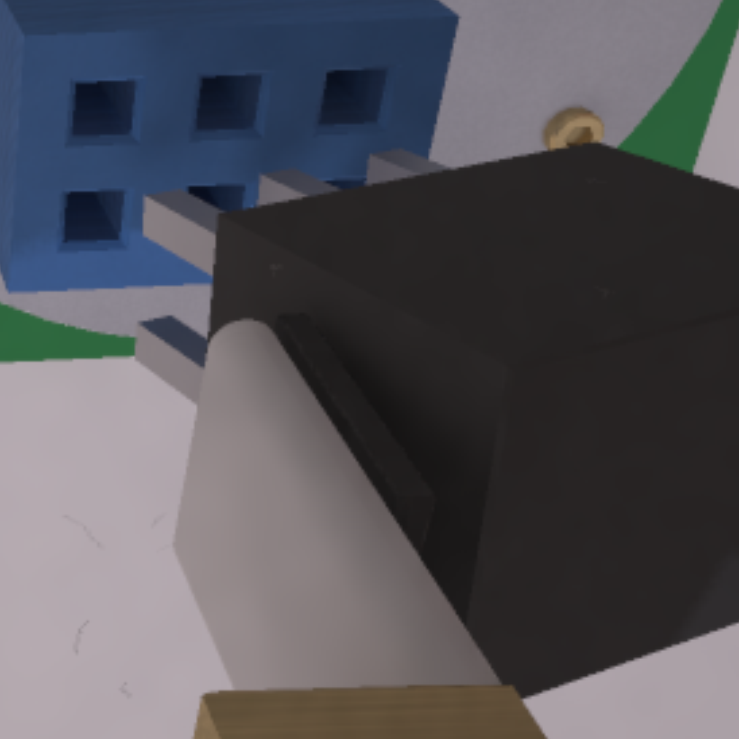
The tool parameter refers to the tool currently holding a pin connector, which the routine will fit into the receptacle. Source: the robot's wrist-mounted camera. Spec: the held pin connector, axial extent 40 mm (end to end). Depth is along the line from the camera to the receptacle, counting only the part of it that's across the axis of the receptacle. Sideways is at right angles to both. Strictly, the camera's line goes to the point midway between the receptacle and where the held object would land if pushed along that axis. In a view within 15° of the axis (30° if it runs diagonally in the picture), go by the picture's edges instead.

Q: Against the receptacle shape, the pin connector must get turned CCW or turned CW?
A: CCW
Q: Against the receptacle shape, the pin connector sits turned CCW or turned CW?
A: CW
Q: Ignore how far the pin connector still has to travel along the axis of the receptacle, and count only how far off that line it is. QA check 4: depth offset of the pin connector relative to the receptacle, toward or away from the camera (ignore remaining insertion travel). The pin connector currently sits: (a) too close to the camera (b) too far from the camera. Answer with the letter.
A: b
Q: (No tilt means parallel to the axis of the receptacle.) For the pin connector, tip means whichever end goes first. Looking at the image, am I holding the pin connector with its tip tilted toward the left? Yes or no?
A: Yes
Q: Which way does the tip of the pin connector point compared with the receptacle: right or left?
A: Left
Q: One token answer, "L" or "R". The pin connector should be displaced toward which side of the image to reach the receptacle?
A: R
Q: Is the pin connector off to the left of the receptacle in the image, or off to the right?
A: It's off to the left.
